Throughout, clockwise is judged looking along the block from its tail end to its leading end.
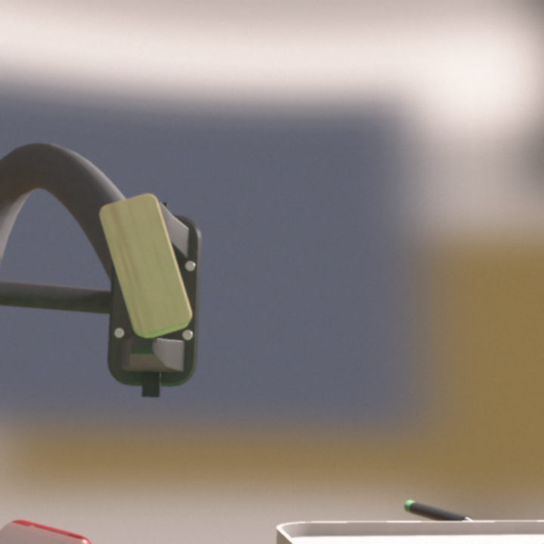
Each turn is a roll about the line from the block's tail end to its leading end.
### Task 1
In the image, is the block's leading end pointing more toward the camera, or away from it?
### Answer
Toward
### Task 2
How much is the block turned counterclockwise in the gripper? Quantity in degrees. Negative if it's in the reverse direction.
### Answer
-19
